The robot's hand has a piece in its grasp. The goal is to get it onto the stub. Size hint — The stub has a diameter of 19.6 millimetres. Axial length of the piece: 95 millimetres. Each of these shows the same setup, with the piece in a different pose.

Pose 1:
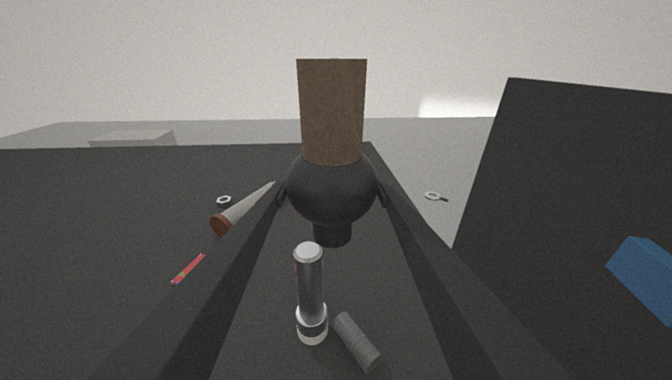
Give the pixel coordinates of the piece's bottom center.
(332, 234)
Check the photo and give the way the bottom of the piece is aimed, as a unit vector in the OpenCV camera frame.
[0.00, 0.88, 0.48]

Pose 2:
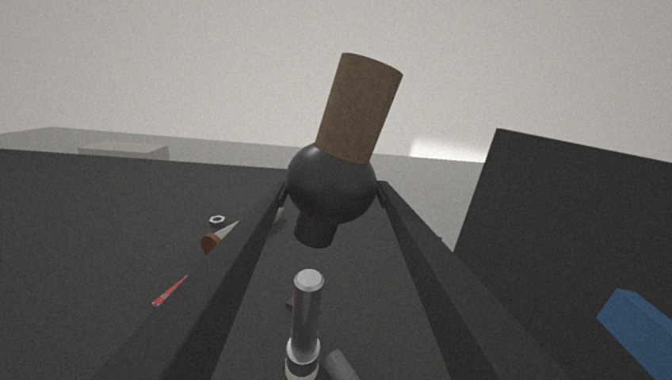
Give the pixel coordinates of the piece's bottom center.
(312, 235)
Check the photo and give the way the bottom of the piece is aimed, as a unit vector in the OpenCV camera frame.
[-0.31, 0.89, 0.33]

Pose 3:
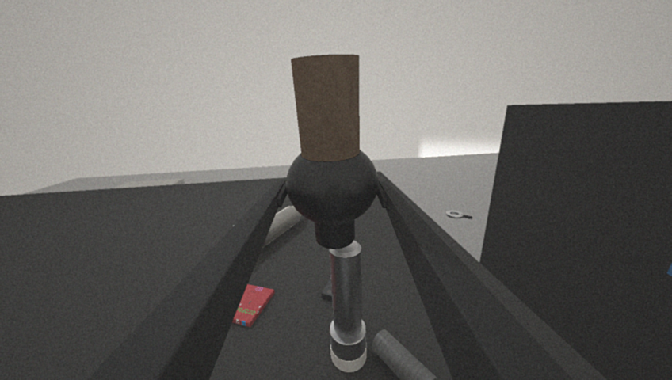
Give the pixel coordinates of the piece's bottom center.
(335, 236)
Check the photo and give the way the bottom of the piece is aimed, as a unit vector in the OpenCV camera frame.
[0.05, 0.91, 0.41]

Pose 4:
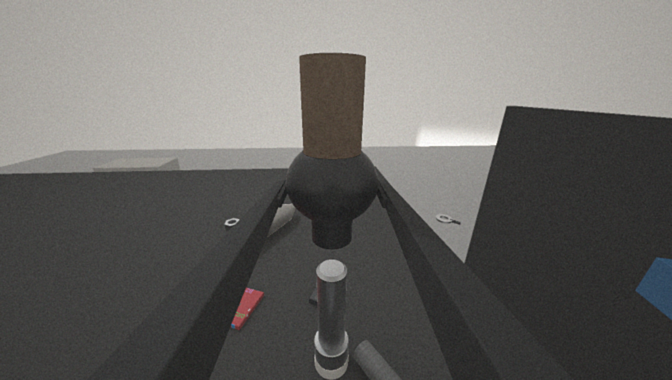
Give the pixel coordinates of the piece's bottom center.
(331, 237)
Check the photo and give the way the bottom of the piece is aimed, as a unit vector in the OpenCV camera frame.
[-0.01, 0.93, 0.38]

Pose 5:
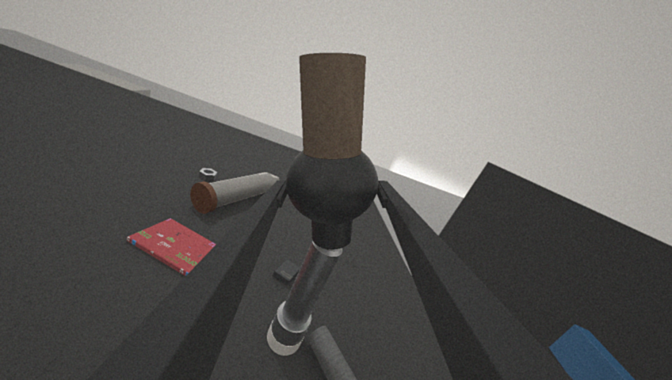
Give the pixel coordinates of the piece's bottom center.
(331, 237)
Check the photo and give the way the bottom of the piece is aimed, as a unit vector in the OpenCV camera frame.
[-0.01, 0.93, 0.38]

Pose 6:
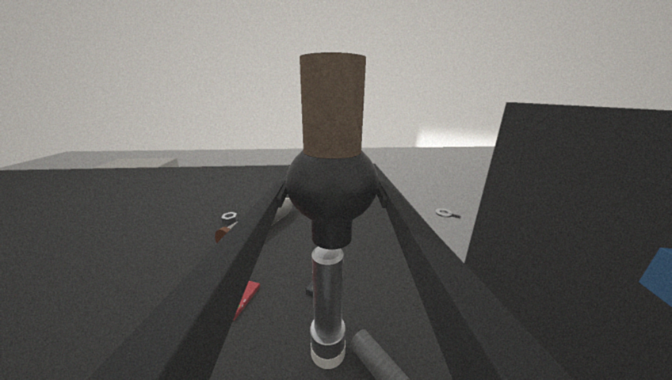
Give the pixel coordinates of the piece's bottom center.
(331, 237)
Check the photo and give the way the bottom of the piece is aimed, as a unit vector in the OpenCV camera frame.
[-0.01, 0.93, 0.37]

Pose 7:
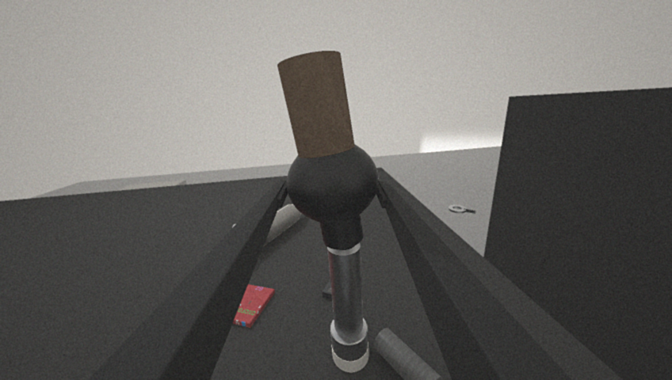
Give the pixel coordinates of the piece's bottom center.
(343, 238)
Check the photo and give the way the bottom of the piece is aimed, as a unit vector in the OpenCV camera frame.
[0.18, 0.93, 0.31]

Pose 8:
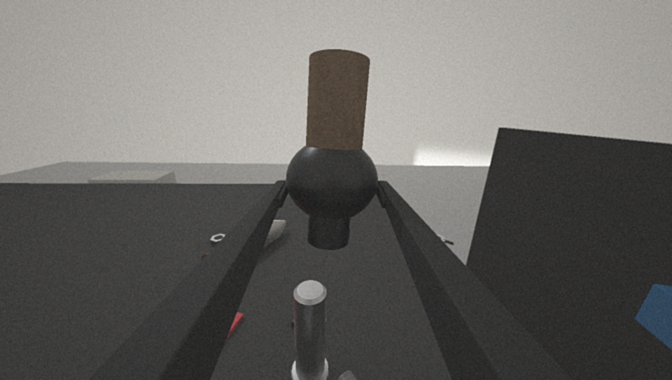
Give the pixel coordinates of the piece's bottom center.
(328, 240)
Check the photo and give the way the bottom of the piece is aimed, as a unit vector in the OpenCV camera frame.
[-0.06, 0.98, 0.20]
